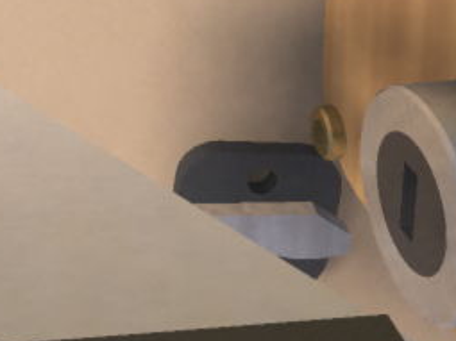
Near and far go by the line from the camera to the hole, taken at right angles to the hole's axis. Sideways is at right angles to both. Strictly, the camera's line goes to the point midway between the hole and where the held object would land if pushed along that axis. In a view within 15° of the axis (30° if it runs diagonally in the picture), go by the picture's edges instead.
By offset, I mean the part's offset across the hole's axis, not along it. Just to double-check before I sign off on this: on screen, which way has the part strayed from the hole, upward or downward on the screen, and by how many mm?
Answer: Downward, 3 mm

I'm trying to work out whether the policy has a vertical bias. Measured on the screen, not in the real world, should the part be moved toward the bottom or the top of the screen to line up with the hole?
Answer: Top

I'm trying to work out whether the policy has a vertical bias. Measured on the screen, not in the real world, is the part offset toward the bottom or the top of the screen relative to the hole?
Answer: Bottom

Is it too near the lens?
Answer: No

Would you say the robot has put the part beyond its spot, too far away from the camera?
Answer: Yes

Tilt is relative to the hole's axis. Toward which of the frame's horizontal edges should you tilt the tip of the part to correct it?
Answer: Toward the top edge

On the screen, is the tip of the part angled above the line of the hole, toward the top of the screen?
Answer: No

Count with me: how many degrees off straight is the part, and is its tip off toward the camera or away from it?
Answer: 3.8 degrees, toward the camera.

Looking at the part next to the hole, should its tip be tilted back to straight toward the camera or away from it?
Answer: Its tip should be tilted back away from the camera.

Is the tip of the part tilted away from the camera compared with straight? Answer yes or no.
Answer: no
